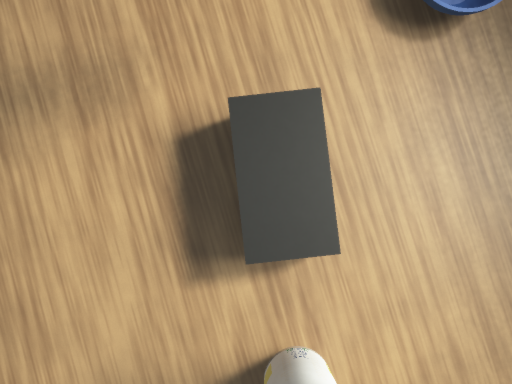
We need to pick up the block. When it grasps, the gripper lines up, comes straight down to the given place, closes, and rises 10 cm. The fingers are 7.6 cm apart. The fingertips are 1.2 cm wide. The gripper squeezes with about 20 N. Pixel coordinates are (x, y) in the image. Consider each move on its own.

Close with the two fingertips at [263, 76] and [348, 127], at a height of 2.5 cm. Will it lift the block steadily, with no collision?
No

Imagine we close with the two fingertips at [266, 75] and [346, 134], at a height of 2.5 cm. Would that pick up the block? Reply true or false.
false

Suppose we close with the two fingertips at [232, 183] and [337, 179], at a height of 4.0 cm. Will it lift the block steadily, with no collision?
Yes

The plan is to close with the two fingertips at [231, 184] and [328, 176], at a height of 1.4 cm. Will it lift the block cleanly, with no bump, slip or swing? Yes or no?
Yes

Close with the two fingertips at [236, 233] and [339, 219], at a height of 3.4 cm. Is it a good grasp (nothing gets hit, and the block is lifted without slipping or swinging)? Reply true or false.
true

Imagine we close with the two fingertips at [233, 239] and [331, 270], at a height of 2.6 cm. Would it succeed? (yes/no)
no

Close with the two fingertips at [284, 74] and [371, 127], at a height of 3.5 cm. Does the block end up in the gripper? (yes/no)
no

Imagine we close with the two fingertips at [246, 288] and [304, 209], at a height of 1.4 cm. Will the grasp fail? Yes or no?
Yes

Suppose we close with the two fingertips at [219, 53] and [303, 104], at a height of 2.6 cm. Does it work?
No.

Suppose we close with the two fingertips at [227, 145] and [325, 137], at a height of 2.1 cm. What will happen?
It's held firmly, and lifts cleanly.
